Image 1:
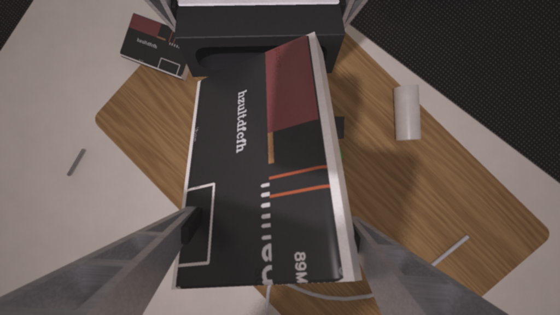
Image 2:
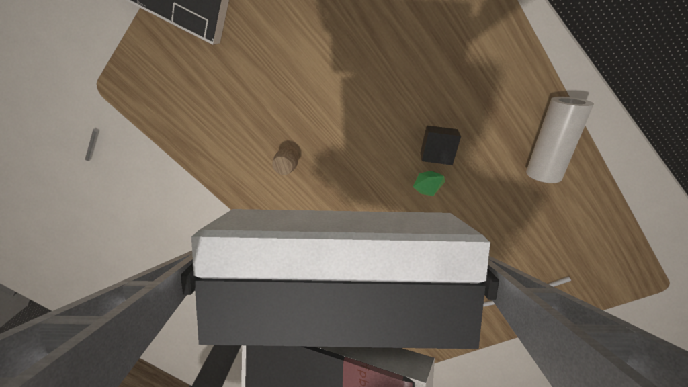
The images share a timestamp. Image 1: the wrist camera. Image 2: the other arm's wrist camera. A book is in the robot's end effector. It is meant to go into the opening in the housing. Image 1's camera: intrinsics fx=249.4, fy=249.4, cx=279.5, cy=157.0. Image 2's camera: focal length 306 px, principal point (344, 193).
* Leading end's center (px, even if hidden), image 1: (256, 68)
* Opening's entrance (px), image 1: (262, 57)
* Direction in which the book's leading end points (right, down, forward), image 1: [-0.05, -0.90, 0.44]
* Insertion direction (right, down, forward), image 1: [-0.06, -0.94, 0.33]
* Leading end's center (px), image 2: (329, 338)
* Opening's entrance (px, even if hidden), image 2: (339, 319)
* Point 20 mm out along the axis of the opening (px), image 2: (338, 370)
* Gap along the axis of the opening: 7.1 mm
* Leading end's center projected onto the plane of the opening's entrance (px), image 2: (329, 319)
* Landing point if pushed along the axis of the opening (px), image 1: (255, 57)
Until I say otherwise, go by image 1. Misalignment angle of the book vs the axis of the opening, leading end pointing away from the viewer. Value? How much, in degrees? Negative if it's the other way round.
7
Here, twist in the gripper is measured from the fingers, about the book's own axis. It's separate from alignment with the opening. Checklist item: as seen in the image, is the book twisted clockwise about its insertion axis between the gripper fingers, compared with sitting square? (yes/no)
No
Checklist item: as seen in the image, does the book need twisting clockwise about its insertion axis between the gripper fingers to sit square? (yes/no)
Yes
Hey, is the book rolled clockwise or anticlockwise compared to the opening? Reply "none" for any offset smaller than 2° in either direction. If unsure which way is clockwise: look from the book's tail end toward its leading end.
Anticlockwise
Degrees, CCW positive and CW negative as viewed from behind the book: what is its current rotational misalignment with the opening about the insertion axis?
27°
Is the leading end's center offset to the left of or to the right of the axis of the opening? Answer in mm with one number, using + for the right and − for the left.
-3.5
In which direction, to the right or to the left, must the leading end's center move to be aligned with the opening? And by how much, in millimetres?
3.5 mm right
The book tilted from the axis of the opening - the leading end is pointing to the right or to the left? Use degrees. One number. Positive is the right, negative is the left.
1
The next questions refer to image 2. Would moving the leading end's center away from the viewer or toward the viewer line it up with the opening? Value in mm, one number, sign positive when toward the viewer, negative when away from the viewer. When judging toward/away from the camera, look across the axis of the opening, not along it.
-0.2
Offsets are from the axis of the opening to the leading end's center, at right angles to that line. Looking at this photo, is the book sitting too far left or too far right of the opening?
It's sitting too far left.
